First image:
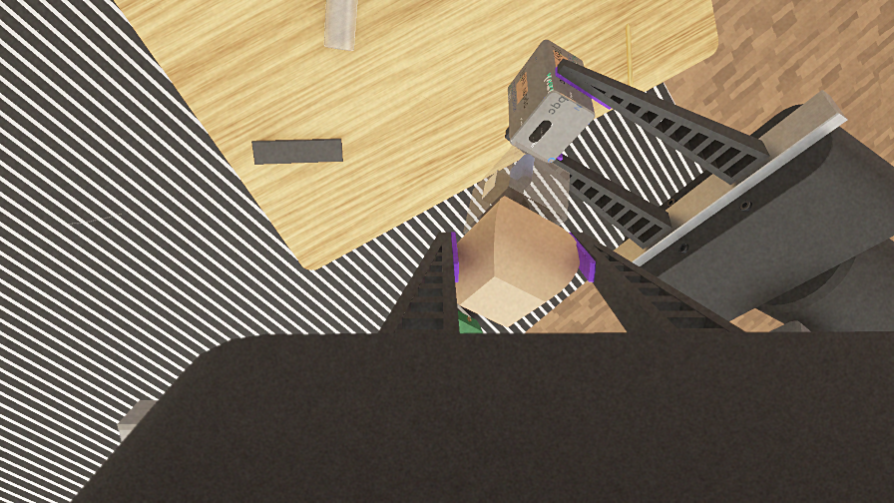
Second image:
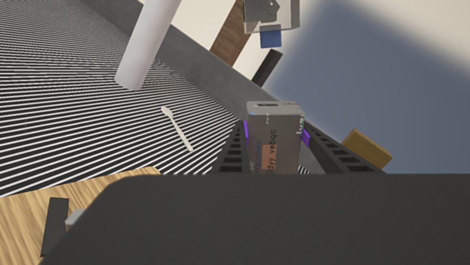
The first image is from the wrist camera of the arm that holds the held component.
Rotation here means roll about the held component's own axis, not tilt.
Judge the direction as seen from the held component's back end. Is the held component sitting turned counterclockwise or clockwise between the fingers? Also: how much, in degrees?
clockwise, 28 degrees

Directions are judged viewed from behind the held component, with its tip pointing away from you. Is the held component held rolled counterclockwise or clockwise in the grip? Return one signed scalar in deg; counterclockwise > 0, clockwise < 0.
-28

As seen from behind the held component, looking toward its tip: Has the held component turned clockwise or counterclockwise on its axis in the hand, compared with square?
clockwise

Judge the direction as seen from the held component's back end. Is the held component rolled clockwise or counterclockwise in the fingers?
clockwise
